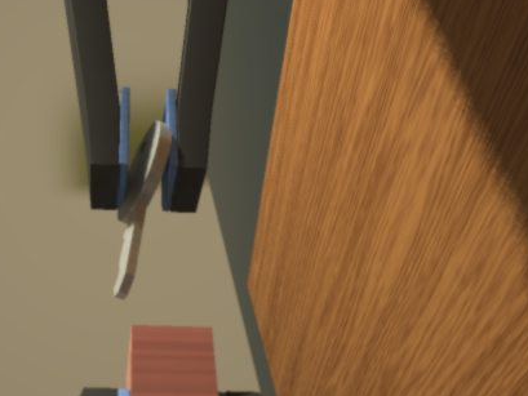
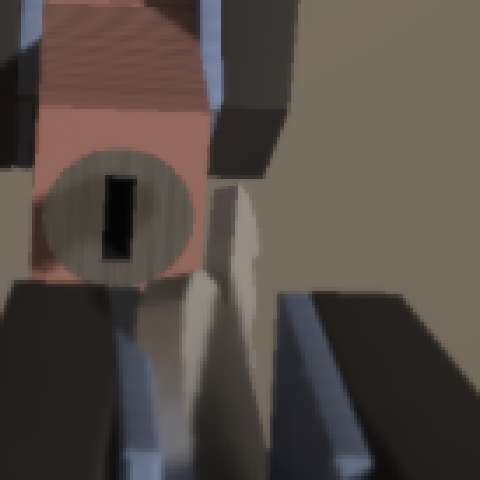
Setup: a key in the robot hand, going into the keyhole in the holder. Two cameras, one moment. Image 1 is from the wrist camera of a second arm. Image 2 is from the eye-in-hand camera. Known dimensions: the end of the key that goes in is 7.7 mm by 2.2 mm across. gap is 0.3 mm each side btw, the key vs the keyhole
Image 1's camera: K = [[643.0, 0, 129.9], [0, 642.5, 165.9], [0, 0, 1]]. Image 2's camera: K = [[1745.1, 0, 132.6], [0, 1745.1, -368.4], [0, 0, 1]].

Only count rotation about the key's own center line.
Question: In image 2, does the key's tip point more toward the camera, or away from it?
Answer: Away
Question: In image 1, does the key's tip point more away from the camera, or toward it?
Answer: Toward
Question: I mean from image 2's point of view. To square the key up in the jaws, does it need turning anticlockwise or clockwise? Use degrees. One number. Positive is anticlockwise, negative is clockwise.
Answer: -19
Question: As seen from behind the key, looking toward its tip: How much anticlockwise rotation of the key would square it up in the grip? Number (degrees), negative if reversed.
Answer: -19
